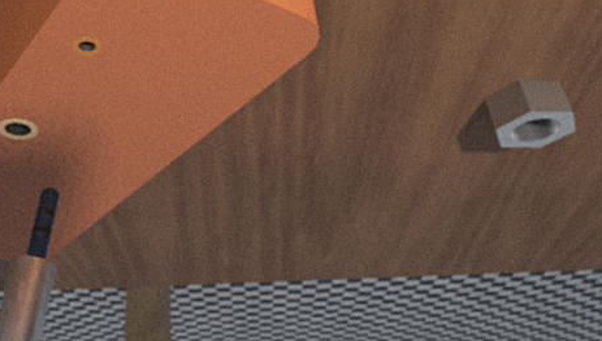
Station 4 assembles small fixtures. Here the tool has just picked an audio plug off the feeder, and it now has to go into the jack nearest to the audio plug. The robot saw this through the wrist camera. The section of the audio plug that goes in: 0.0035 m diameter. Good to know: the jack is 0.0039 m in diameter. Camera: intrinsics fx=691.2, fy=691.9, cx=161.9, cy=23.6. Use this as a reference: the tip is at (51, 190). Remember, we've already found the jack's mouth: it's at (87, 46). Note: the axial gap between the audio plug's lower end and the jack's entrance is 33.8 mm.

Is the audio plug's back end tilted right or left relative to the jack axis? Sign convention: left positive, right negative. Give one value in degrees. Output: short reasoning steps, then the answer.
Tip at (51, 190)
20 mm back along its center line: (26, 299)
If it were straight, that would be at (39, 299)
The difference has a component of 13.3 px left
At about 5.93 px/mm, that's 13.3 / 5.93 = 2.2 mm
Its back end leans asin(2.2 / 20) = 6° that way, so its tip points right
=> 6

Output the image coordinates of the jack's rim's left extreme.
(78, 45)

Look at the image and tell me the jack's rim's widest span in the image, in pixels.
18

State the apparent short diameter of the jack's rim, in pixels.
11

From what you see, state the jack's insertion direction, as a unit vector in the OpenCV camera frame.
[0.00, -0.78, 0.62]

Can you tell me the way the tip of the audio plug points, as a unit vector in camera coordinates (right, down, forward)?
[0.11, -0.78, 0.62]

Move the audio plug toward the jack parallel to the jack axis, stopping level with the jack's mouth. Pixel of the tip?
(66, 46)
